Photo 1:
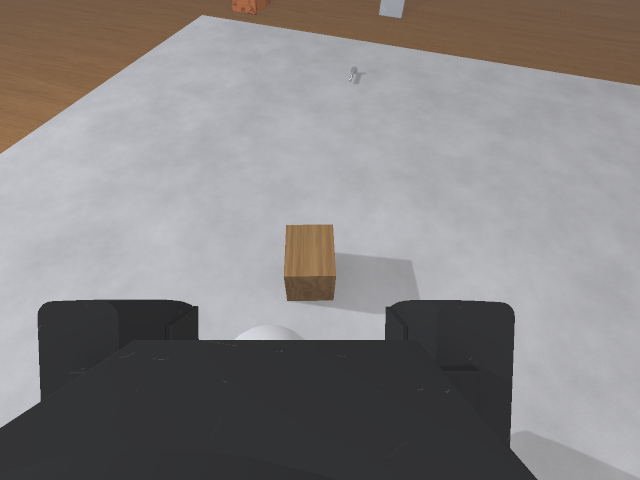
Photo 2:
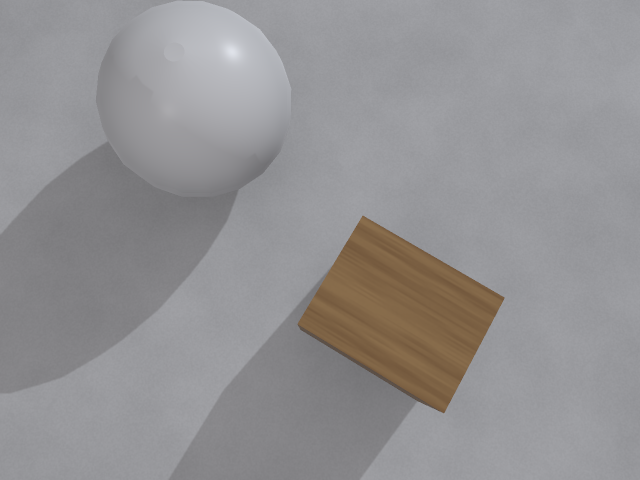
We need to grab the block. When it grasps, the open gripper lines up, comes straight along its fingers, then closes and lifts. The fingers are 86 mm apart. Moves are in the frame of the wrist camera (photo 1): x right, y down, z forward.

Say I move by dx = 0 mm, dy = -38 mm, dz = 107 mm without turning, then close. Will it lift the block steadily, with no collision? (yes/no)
yes

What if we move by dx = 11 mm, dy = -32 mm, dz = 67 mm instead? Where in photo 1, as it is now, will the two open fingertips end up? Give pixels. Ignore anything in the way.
[252, 250] and [382, 250]

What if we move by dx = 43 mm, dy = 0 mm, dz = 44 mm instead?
[298, 304] and [442, 304]

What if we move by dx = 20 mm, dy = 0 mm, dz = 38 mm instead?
[257, 306] and [406, 307]

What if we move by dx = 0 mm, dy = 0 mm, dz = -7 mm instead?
[192, 327] and [388, 327]

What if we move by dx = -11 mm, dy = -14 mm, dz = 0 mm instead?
[175, 293] and [361, 293]

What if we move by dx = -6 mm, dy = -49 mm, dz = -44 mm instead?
[130, 208] and [392, 210]

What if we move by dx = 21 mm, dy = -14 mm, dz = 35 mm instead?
[258, 282] and [409, 282]

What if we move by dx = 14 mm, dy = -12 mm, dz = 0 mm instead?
[230, 298] and [415, 298]
